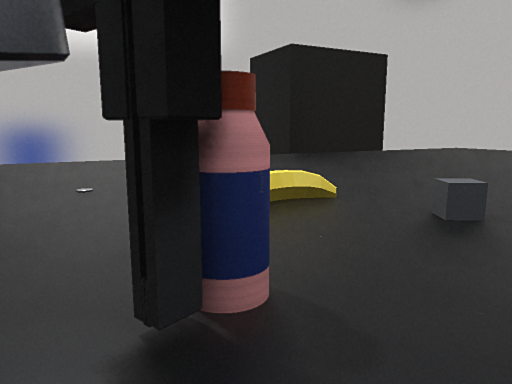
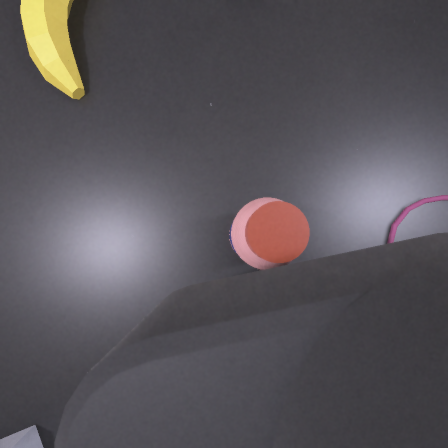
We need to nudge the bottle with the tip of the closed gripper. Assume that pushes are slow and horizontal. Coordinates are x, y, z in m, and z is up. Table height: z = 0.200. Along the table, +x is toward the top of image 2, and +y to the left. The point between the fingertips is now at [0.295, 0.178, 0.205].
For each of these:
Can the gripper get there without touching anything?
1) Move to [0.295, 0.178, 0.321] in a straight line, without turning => Yes.
